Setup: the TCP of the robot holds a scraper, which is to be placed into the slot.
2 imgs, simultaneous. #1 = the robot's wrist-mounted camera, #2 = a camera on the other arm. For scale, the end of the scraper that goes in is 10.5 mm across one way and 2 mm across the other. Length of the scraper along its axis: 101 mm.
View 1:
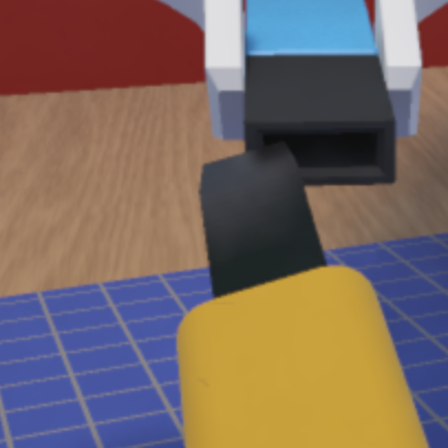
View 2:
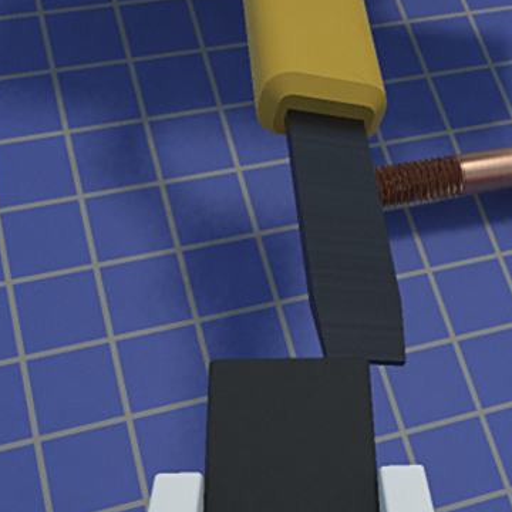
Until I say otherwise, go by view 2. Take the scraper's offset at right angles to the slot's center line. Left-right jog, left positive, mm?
8.3 mm
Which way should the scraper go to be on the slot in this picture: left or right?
left
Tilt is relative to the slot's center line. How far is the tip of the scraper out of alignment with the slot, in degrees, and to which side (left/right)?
5 degrees, right
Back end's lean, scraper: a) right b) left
b
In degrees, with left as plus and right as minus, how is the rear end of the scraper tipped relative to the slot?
+5°
